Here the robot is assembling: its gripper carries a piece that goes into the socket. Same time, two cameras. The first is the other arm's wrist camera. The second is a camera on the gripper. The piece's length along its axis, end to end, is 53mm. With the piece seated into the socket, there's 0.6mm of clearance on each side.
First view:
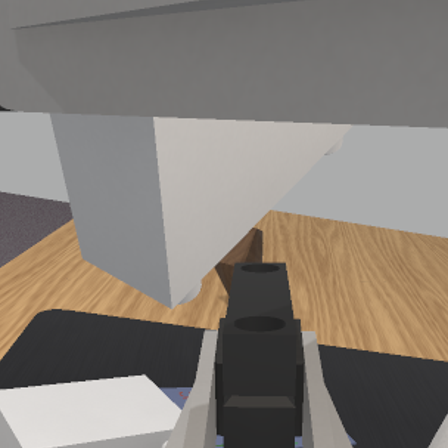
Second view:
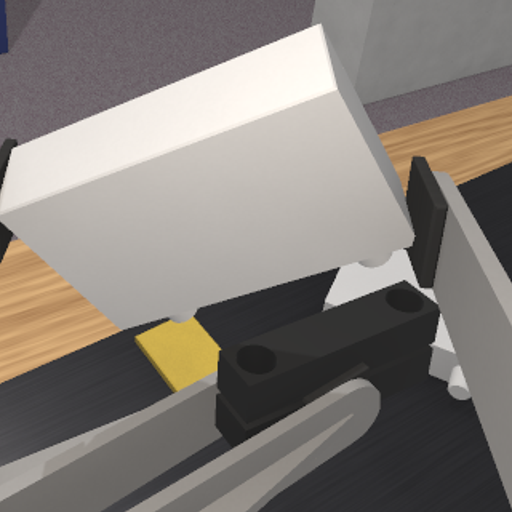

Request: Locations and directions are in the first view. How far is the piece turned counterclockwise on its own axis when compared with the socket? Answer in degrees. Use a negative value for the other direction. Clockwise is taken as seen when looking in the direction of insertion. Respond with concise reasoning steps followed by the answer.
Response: Across its leading end, its midline runs from [236, 200] to [273, 218]
Matched to the socket, that would run from [232, 208] to [277, 209]
So it's rolled about 33° clockwise
=> -33

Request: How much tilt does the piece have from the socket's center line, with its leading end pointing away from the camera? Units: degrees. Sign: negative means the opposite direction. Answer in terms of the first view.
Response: 34

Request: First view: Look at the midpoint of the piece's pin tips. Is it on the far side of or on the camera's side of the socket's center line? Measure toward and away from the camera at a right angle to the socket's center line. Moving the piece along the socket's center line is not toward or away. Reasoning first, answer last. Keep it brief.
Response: The first view: leading end at [254, 209], socket at [260, 291]
The second view: leading end at [275, 281], socket at [334, 328]
Let g be the gap along the axis, d the offset away from the first view's camera, and s the offset to the right in the first view
s ≈ -1.0 mm
In the first view it looks 13.7 mm out along the axis: 0.97 g + 0.25 d = 13.7
In the second view it looks -13.0 mm across the axis (right is positive): 0.71 d + 0.7 s = -13.0
Solving: g = 18.6 mm, d = -17.3 mm
=> camera's side

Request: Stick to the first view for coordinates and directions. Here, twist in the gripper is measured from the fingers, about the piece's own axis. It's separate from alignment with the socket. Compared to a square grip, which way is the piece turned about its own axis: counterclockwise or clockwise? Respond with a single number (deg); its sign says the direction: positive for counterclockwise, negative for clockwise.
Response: 5

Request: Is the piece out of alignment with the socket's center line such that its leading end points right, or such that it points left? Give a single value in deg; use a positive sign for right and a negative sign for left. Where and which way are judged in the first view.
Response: -1

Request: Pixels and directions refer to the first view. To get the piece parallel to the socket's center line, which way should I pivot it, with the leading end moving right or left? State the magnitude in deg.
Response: right, 1°

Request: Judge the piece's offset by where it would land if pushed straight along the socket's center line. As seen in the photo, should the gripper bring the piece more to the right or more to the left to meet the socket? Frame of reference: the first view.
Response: It should bring it more to the right.

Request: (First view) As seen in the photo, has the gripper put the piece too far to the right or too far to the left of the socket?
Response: It has put it too far to the left.

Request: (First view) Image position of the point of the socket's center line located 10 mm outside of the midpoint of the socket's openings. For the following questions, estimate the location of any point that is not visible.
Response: [260, 241]

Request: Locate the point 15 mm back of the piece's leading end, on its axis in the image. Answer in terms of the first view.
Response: [257, 134]

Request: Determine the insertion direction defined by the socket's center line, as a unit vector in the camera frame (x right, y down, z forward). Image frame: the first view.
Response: [0.01, 0.97, 0.25]

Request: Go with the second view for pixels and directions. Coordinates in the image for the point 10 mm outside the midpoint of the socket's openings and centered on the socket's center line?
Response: [338, 292]

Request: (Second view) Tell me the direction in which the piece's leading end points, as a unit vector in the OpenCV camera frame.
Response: [0.49, 0.63, 0.61]

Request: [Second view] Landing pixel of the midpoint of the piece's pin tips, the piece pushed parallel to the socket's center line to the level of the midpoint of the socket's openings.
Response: [269, 350]

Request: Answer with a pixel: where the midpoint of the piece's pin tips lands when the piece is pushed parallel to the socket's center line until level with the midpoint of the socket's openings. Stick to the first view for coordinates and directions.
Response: [254, 316]
